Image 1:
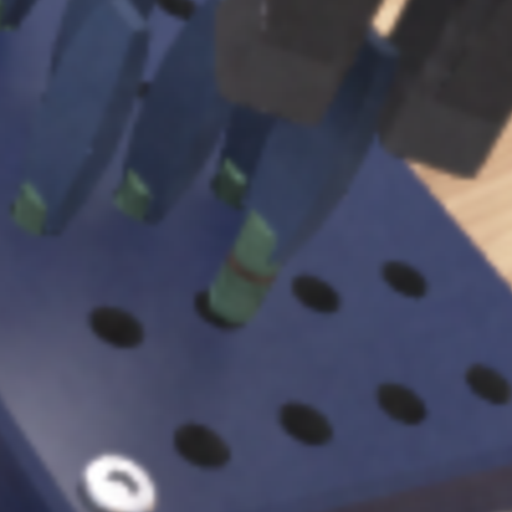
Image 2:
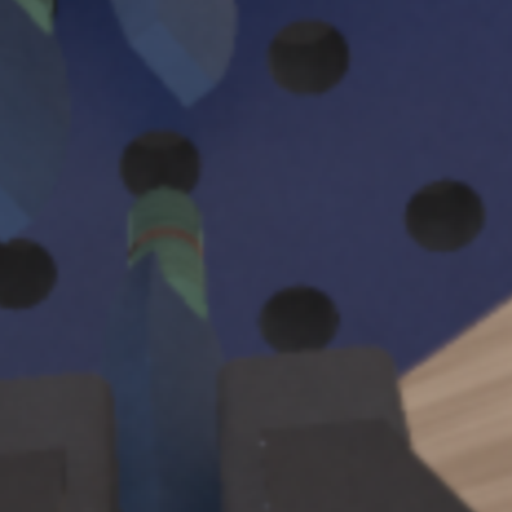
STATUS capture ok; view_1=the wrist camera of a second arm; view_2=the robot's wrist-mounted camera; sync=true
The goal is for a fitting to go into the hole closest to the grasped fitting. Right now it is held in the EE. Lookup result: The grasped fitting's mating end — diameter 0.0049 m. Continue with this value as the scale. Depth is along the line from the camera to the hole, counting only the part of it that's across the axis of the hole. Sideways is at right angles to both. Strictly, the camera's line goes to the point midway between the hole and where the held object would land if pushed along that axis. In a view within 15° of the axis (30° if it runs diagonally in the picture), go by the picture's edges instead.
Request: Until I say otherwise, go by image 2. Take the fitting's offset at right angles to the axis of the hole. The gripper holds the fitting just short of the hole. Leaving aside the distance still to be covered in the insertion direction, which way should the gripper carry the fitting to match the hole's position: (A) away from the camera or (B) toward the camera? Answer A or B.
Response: B
